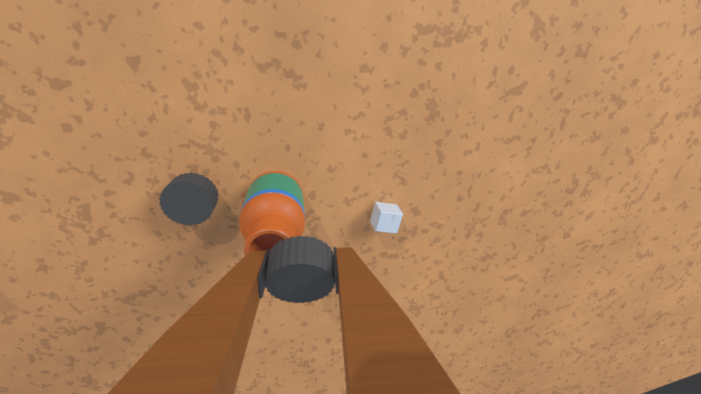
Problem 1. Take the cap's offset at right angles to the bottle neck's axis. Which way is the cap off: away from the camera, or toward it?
toward

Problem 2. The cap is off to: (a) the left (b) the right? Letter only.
b

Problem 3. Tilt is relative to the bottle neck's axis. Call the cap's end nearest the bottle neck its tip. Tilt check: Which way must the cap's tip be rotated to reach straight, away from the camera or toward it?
The tip must be rotated 15° away from the camera.

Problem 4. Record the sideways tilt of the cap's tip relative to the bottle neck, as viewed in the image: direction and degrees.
Right, 3°

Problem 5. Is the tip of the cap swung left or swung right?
It's swung right.

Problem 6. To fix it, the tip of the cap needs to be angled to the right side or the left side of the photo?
It needs to be angled to the left side.
